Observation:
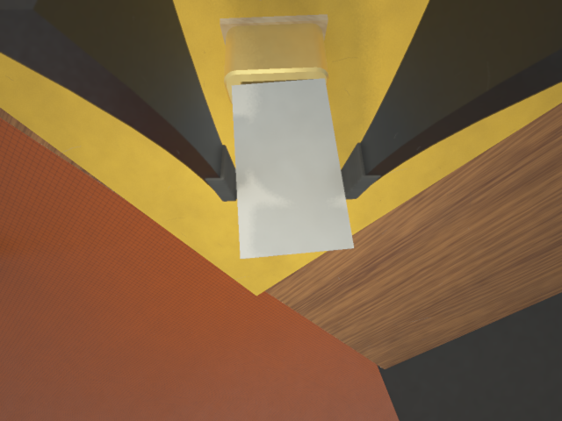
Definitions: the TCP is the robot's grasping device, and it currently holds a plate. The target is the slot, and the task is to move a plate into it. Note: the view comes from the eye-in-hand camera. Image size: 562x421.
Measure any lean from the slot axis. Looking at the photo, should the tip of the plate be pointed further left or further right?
It should be pointed further right.
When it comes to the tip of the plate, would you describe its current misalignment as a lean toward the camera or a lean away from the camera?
Toward
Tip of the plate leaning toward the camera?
Yes
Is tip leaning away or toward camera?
toward
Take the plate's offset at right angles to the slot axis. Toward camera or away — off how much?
17.0 mm toward the camera.
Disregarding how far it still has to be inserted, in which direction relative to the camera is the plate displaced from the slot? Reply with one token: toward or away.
toward
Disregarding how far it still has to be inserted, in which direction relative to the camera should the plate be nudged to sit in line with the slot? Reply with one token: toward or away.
away
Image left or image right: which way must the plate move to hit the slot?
Image right
